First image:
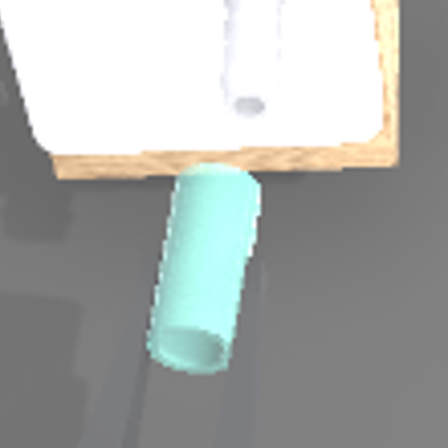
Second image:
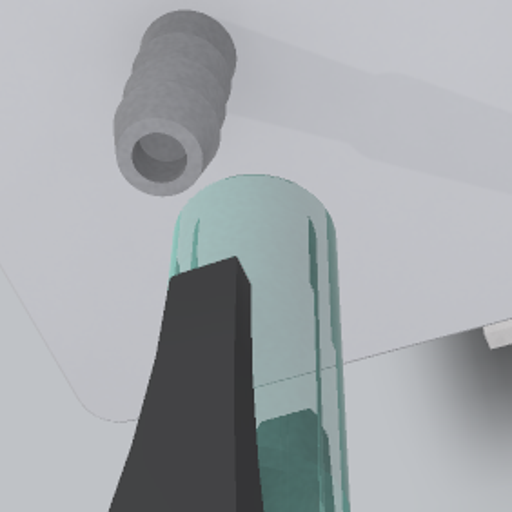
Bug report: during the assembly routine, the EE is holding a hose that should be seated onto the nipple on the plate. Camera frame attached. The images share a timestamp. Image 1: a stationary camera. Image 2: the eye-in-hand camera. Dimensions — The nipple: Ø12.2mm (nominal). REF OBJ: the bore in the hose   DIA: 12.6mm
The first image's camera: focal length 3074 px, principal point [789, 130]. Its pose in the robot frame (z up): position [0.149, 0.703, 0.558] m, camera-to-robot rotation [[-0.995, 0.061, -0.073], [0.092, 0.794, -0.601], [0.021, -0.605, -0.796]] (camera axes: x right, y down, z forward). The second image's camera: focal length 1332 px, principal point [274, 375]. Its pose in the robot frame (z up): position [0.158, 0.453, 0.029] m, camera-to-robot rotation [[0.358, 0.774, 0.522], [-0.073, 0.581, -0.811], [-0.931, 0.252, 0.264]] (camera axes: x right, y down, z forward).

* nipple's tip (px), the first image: [249, 106]
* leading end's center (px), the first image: [219, 186]
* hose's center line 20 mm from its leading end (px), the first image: [204, 270]
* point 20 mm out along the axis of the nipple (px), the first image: [245, 187]
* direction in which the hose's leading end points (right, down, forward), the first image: [0.03, -0.81, 0.58]
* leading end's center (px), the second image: [254, 241]
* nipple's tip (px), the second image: [159, 158]
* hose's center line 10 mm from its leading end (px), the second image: [253, 302]
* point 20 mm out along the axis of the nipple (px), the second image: [132, 254]
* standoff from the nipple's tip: 12 mm
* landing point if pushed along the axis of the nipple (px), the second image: [263, 183]
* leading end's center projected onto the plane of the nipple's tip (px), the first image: [221, 136]

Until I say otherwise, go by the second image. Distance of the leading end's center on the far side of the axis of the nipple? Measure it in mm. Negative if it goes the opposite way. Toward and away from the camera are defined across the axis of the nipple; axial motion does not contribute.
0

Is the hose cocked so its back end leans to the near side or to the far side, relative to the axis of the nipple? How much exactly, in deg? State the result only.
4° to the far side

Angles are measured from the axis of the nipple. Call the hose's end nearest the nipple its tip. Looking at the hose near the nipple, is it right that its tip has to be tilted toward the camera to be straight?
No

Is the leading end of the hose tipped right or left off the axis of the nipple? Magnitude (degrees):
4° left

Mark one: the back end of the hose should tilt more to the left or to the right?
left
